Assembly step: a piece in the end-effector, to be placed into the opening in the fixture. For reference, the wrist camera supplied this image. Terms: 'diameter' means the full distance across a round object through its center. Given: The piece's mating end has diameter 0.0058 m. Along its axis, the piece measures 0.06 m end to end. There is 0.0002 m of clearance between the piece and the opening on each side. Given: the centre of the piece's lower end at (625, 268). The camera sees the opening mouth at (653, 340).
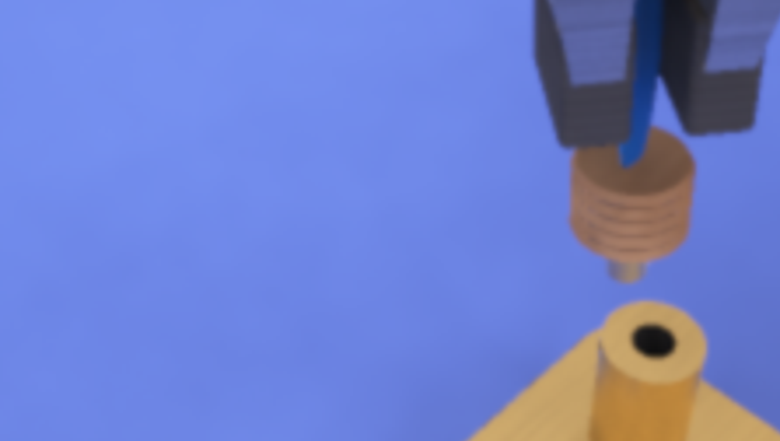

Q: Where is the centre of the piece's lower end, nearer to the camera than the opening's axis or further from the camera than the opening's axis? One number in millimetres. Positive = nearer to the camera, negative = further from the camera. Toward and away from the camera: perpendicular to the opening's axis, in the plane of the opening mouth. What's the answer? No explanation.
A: 1.7
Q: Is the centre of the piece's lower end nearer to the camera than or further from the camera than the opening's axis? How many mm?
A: nearer, 1.7 mm
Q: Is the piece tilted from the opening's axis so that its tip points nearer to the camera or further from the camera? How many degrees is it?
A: nearer, 1 degree
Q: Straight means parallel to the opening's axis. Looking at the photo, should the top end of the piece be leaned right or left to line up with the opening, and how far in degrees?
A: Right, 3°
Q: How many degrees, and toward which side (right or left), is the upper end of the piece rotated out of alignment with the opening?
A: 3° to the left
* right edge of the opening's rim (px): (675, 345)
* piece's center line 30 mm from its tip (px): (638, 88)
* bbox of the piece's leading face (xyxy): [604, 253, 647, 284]
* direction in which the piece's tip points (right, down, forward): [0.05, 0.79, 0.61]
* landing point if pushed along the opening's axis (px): (615, 342)
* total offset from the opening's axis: 5.6 mm
